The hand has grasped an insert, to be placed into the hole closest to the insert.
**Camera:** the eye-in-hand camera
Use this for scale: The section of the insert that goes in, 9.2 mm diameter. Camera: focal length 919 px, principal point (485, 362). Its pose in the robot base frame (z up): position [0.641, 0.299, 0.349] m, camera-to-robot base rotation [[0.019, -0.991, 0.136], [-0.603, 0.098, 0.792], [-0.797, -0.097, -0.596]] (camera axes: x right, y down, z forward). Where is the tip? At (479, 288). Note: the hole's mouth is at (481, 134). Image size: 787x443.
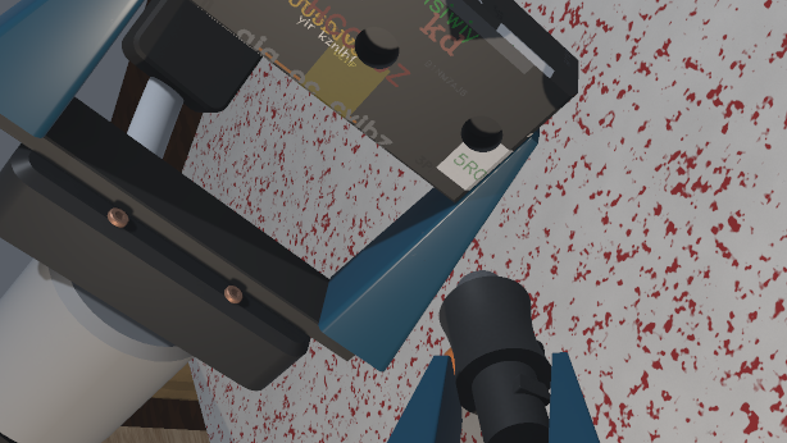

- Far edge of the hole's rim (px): (479, 152)
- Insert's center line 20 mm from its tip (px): (498, 363)
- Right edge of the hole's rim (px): (502, 137)
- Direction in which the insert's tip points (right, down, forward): [-0.18, -0.71, 0.68]
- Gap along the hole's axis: 54 mm
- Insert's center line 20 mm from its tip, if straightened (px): (469, 364)
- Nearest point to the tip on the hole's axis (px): (458, 291)
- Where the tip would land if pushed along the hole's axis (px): (498, 130)
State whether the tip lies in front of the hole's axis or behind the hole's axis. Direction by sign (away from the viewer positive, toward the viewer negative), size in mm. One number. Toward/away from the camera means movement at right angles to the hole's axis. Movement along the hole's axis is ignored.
-2
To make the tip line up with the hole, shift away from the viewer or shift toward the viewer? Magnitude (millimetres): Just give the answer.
2 mm away
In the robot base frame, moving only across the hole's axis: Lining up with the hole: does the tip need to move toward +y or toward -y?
+y
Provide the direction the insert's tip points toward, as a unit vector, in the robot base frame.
[0.79, 0.58, -0.20]
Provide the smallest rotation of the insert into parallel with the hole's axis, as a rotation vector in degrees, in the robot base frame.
[-9, 9, -7]
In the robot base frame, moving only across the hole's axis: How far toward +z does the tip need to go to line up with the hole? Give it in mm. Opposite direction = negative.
2
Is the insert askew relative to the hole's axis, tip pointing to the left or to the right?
Left
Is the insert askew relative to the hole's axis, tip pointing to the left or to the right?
Left
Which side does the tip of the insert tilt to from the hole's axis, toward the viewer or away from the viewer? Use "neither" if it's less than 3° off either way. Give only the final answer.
neither
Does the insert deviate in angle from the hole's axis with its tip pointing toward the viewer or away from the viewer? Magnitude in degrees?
2° away
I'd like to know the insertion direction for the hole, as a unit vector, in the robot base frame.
[0.81, 0.43, -0.40]
